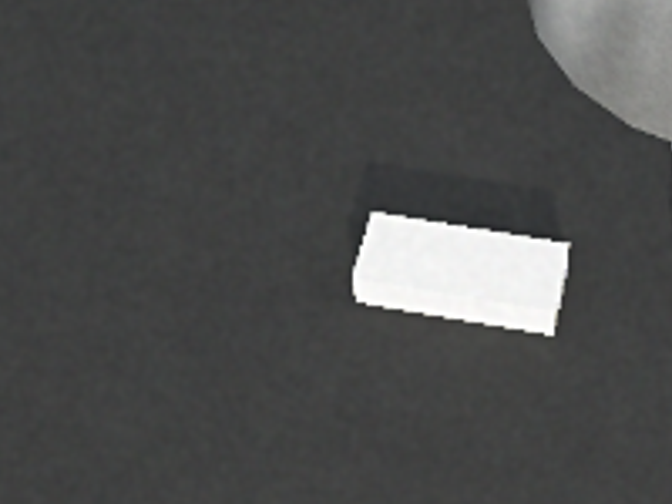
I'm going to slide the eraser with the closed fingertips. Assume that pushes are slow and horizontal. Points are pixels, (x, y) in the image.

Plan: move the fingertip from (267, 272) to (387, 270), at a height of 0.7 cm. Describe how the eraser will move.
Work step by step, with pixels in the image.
In the image, it goes mostly right.
The center of mass is at (462, 273).
The push's line passes through the center of mass.
Pushing right, through the center of mass, slides it with almost no turn.
Answer: It slides along with almost no turn.
